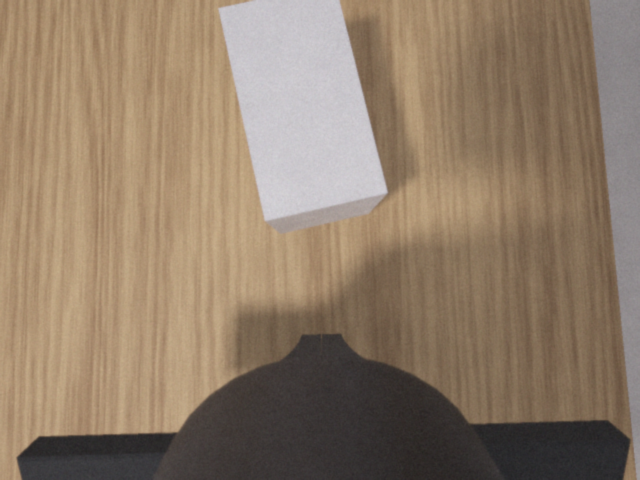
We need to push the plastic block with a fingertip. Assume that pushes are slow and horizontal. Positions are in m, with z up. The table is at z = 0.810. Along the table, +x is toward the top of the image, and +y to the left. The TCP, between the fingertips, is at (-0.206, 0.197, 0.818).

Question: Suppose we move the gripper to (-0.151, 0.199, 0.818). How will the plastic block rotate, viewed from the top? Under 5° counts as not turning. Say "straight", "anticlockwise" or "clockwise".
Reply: straight

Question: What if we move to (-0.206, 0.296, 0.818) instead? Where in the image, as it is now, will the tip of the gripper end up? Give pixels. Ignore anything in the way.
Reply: (34, 353)

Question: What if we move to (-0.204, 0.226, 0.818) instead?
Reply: (237, 347)
